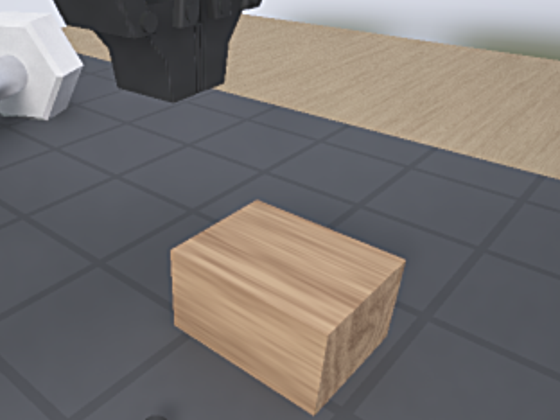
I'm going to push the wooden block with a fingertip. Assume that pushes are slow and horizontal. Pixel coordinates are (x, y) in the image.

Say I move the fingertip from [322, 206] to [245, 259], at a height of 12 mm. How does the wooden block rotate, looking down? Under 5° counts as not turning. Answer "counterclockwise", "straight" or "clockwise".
counterclockwise

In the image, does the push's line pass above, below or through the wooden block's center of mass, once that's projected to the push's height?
Above it

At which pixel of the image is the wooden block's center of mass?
[282, 294]
